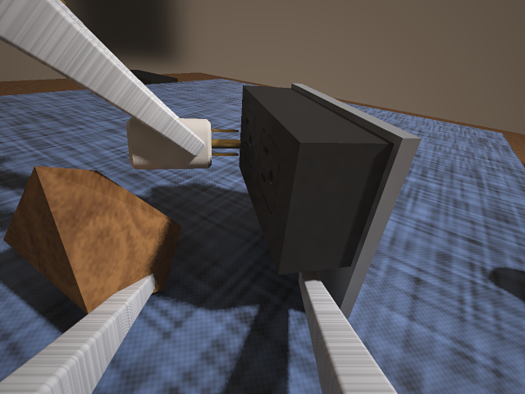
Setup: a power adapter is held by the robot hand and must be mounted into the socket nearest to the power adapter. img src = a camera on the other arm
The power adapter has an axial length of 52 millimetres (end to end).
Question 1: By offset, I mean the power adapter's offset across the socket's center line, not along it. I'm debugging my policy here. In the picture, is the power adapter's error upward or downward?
Downward

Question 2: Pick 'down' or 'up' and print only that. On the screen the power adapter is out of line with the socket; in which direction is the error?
down

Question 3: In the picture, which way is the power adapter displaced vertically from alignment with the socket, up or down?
Down
